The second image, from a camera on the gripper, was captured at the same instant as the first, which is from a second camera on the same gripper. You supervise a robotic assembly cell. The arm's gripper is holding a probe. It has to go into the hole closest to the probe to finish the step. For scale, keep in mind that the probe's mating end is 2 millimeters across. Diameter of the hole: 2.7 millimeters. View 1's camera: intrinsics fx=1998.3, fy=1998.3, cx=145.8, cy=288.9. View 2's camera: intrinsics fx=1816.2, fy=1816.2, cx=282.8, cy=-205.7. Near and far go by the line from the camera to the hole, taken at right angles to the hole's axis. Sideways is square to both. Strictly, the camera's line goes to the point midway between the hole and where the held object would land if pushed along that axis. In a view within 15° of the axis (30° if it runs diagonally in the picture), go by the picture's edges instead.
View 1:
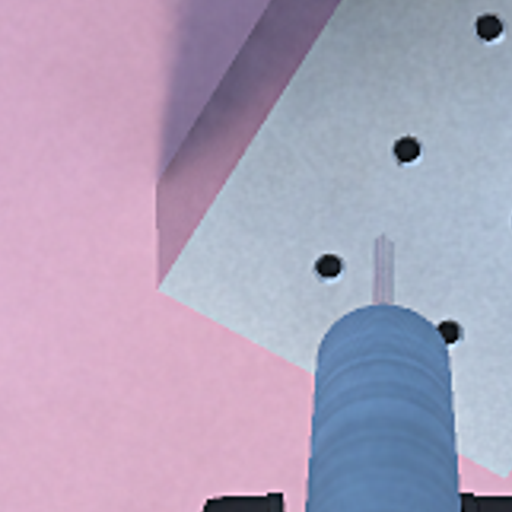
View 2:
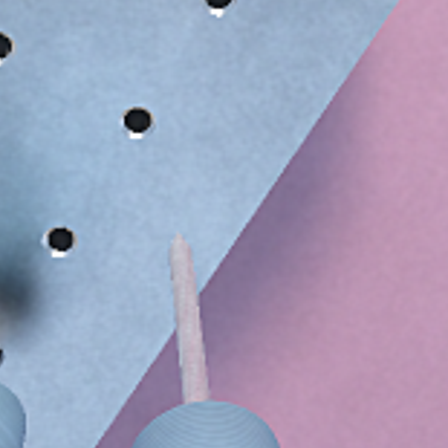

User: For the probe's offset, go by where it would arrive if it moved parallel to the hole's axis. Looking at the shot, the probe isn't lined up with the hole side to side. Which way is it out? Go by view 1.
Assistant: Left
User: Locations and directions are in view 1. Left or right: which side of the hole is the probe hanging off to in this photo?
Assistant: left
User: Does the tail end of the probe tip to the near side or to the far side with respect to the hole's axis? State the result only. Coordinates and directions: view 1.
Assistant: Near side
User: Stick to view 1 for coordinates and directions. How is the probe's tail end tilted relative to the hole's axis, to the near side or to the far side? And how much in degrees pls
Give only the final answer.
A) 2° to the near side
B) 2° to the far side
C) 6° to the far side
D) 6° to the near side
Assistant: A
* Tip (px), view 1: (382, 235)
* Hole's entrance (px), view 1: (407, 151)
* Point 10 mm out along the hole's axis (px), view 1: (419, 183)
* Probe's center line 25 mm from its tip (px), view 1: (382, 339)
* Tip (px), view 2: (178, 233)
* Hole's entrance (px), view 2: (137, 122)
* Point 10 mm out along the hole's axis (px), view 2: (129, 174)
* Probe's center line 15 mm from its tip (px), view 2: (189, 336)
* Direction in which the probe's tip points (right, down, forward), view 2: [-0.11, -0.31, 0.94]
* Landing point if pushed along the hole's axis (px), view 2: (189, 112)
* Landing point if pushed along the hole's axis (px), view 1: (360, 162)
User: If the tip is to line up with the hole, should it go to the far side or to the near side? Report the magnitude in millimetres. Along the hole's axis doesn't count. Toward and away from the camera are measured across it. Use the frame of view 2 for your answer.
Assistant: 2 mm to the far side
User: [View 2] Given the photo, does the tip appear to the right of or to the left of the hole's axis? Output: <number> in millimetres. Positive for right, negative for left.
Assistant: 5
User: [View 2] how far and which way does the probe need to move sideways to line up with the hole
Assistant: 5 mm left
